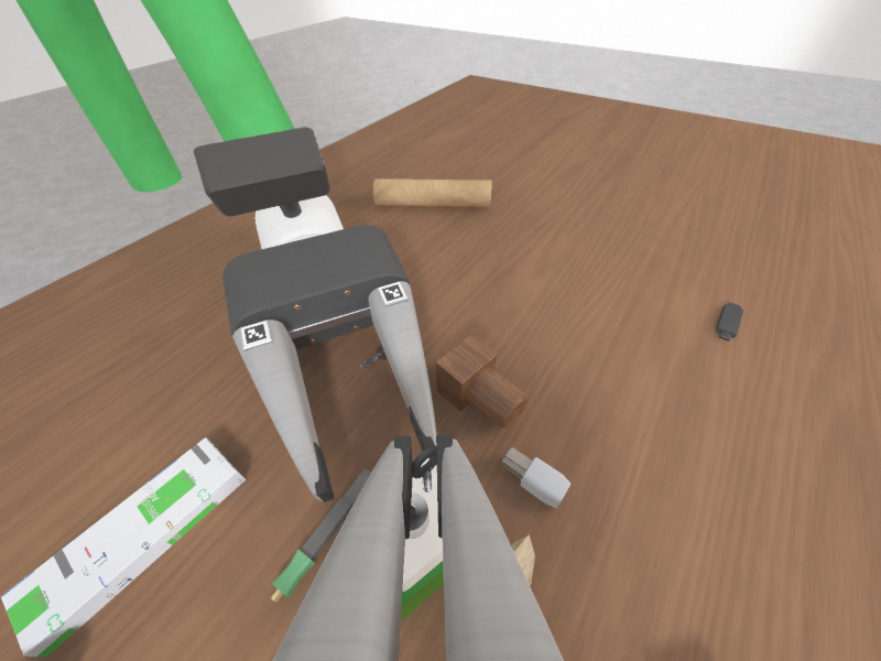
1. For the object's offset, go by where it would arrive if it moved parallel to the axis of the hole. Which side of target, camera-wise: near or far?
Far.

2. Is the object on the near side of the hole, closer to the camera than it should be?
No

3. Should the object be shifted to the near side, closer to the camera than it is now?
Yes

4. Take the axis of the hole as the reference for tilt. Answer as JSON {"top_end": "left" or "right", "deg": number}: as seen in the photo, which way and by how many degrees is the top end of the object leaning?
{"top_end": "right", "deg": 2}

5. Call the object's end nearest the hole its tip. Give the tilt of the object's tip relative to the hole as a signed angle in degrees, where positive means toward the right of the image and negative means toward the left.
-2°

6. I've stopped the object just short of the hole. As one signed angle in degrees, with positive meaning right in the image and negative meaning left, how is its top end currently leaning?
2°

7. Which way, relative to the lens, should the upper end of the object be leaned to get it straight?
Toward the lens

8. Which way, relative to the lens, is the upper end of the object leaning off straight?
Away from the lens

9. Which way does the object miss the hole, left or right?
right
